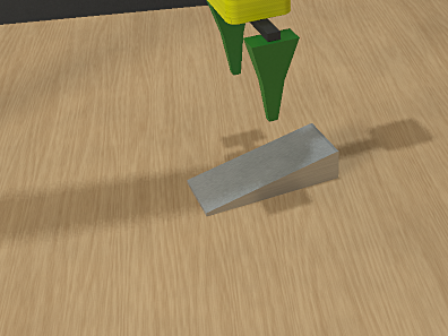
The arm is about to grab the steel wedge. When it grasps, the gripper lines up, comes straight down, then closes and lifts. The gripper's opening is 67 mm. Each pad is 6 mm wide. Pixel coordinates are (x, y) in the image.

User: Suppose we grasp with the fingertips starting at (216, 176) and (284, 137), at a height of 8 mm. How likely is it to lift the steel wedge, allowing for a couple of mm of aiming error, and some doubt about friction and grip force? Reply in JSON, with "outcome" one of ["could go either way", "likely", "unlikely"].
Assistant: {"outcome": "unlikely"}
